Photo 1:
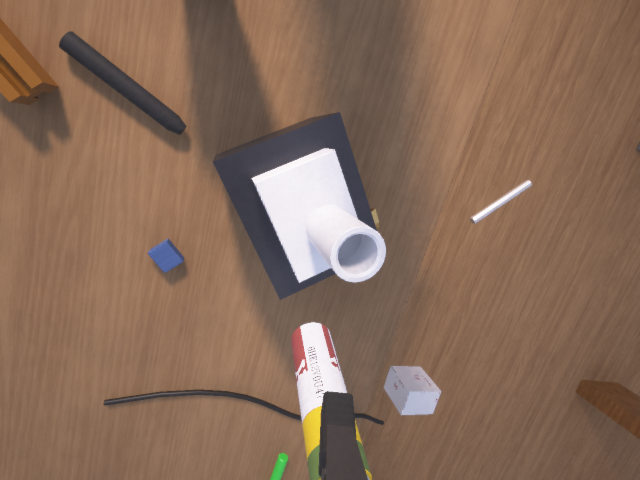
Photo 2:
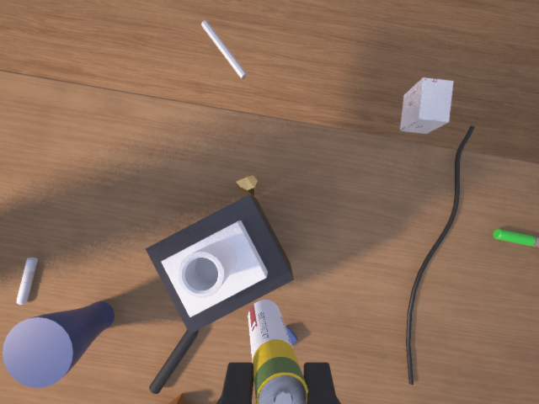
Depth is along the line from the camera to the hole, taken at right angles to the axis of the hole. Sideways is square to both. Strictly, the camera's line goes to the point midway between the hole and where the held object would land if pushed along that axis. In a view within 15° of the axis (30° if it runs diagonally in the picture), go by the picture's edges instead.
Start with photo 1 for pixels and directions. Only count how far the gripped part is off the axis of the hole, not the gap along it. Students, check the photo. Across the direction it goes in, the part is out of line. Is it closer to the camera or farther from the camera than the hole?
Farther
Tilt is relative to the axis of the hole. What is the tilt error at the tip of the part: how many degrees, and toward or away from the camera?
4.2° toward the camera
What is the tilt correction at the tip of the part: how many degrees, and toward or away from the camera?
4.2° away from the camera
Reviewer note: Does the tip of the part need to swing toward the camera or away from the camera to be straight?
The tip needs to swing 4.2° away from the camera.
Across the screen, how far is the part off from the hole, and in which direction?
40.3 mm to the left
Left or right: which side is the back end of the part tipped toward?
Left
